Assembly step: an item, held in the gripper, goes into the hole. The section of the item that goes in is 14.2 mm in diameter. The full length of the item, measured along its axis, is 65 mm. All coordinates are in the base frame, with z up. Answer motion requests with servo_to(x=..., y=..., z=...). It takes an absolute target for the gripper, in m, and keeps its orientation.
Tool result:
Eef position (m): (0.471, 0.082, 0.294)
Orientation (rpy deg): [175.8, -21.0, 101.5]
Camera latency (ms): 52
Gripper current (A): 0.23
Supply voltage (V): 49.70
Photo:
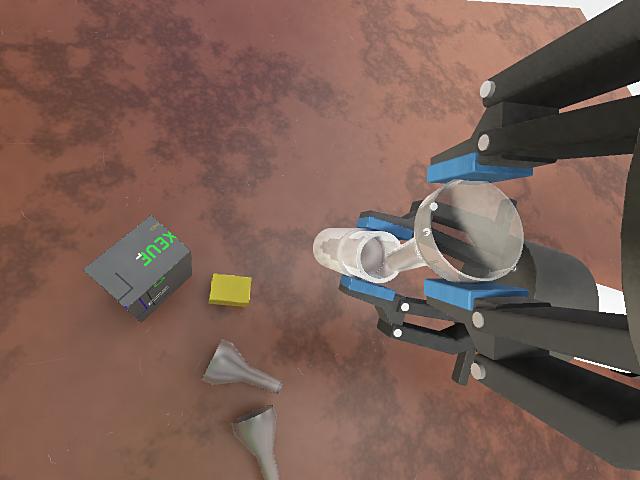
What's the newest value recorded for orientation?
[175.8, -21.0, 101.5]
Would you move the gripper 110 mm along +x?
servo_to(x=0.581, y=0.082, z=0.294)
